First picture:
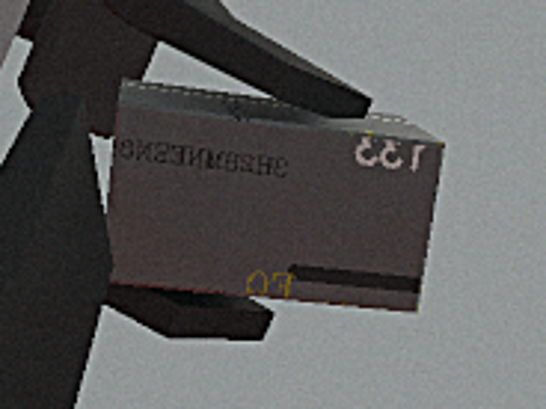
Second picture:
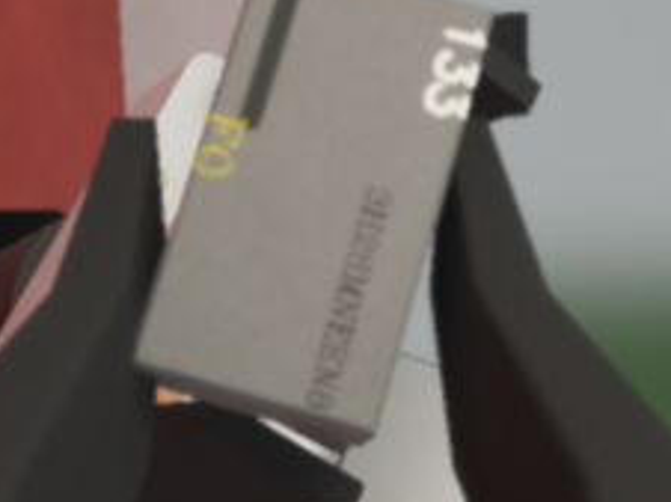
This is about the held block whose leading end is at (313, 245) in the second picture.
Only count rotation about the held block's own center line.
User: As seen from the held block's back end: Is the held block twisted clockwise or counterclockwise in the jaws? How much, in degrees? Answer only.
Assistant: Clockwise, 16 degrees
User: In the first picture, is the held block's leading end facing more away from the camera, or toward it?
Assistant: Toward
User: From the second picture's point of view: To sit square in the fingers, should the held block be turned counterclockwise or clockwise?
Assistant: Counterclockwise
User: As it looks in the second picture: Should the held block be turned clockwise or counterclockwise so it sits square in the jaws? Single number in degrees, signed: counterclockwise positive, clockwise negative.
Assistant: +16
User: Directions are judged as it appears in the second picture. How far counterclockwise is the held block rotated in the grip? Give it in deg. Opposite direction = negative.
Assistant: -16
